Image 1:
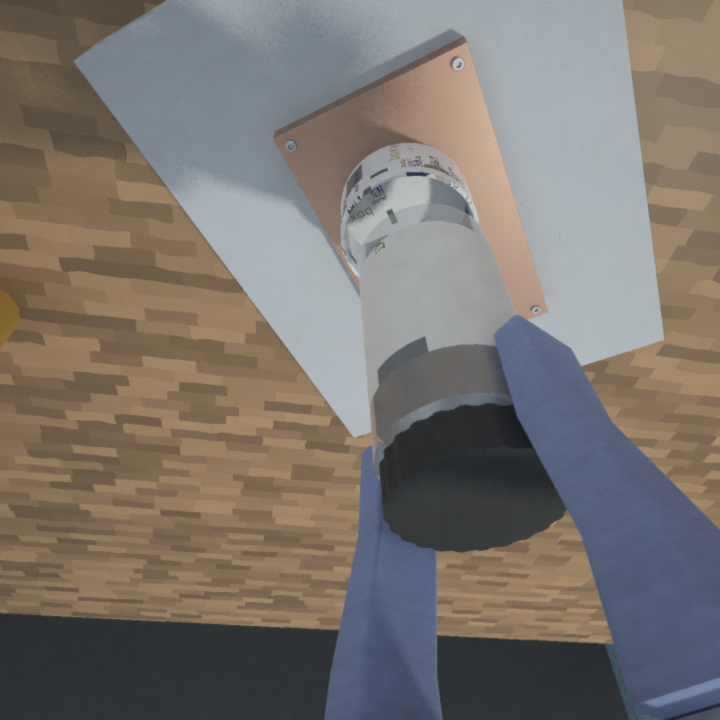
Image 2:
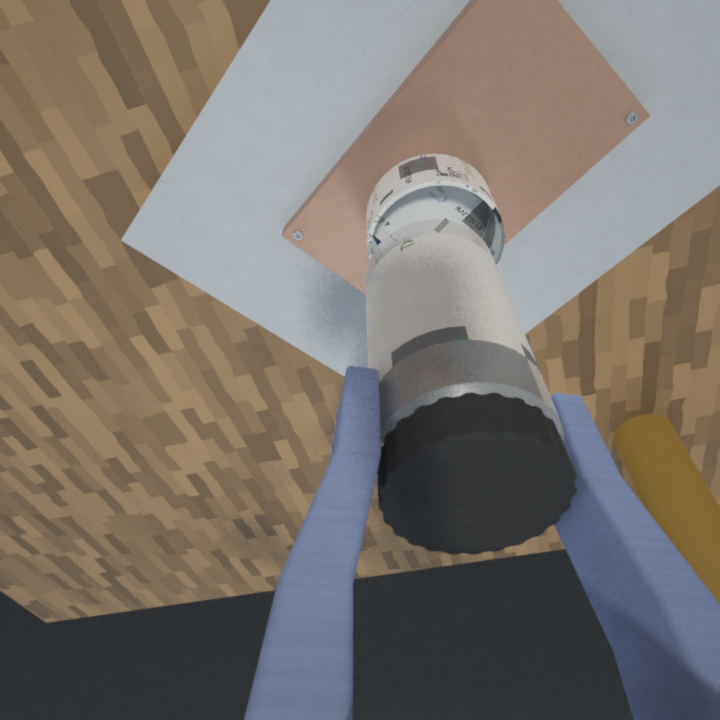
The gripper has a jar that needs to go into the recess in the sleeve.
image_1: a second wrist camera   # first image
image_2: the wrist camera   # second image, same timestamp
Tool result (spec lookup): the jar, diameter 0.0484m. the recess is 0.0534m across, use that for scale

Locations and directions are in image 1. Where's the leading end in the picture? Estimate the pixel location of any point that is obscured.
[422, 260]
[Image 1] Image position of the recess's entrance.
[409, 239]
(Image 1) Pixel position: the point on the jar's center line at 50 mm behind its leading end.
[444, 352]
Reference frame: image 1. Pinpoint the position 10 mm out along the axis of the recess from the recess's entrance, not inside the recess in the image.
[412, 252]
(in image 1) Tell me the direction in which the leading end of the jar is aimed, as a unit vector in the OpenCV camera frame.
[-0.05, -0.69, 0.72]
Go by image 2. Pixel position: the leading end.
[428, 276]
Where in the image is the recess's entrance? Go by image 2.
[435, 247]
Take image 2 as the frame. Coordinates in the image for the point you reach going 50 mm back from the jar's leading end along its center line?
[446, 358]
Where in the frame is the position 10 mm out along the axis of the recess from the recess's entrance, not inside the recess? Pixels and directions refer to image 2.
[438, 260]
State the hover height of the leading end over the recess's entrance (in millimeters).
23.1 mm
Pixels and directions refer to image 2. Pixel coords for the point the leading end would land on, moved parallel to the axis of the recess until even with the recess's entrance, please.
[423, 246]
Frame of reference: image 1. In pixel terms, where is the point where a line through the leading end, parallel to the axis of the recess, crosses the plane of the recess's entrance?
[417, 229]
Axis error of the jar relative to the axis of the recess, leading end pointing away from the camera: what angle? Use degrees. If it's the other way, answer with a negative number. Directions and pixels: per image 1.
-2
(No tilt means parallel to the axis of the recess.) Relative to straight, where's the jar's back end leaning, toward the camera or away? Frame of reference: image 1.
It's leaning away from the camera.
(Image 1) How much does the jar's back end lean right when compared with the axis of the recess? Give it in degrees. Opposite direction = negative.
1
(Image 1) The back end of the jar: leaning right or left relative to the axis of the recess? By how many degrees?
Right, 1°
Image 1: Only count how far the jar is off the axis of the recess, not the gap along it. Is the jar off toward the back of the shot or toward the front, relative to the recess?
Toward the front
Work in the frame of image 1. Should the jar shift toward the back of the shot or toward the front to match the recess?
Toward the back
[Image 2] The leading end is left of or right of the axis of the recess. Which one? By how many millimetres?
Left, 4.8 mm
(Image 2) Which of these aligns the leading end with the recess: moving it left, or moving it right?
Right
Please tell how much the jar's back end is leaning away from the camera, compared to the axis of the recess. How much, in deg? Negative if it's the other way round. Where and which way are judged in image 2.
-2
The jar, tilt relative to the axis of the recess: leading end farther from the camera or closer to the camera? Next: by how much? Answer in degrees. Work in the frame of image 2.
Farther, 2°
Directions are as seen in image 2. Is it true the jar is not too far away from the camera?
Yes
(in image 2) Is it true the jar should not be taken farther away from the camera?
No
